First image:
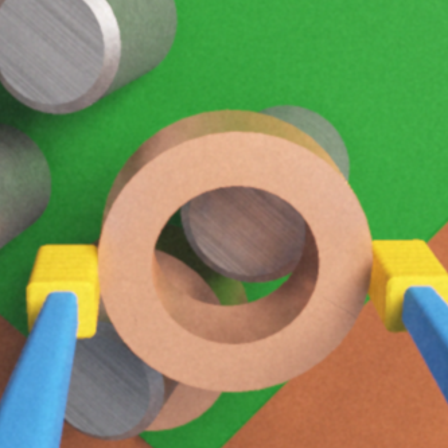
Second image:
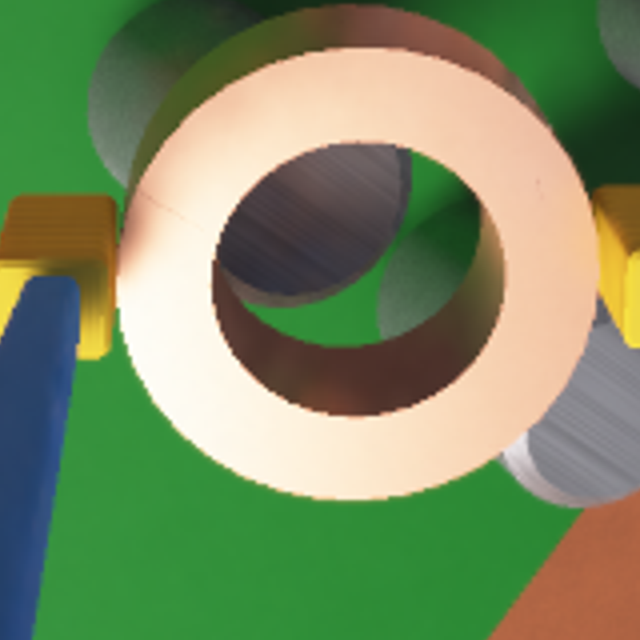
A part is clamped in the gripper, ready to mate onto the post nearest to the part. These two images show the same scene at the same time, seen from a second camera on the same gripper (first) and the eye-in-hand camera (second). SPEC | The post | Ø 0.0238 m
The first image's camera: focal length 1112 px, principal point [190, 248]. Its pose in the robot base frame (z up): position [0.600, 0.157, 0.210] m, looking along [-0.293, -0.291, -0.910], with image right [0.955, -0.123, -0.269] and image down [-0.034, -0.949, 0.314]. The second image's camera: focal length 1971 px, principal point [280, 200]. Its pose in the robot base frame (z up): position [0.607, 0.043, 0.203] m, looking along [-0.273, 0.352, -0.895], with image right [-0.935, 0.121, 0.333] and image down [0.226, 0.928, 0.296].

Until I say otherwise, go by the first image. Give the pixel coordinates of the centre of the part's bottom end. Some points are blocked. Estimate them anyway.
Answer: [228, 234]
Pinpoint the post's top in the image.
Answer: [247, 218]
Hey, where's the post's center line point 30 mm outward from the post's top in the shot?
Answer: [199, 281]
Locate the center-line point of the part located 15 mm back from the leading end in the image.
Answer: [235, 266]
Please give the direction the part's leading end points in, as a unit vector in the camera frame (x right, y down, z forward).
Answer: [-0.03, -0.32, 0.95]
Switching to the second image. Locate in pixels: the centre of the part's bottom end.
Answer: [346, 221]
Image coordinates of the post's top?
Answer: [303, 195]
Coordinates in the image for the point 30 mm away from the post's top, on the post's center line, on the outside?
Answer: [432, 306]
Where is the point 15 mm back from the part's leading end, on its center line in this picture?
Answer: [358, 281]
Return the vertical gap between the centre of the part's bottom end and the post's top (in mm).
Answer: 8.4 mm
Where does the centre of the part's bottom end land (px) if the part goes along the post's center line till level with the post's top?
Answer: [313, 193]
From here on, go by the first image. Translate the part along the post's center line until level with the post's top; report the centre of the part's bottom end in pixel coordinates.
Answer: [240, 218]
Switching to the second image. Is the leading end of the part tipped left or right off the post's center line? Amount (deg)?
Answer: right, 18 degrees
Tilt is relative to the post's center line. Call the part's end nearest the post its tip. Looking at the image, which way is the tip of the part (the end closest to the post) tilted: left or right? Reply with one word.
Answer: right
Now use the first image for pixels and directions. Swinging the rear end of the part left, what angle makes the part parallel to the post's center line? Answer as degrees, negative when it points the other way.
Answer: 18
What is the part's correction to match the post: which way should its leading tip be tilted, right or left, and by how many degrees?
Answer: Right, 18 degrees
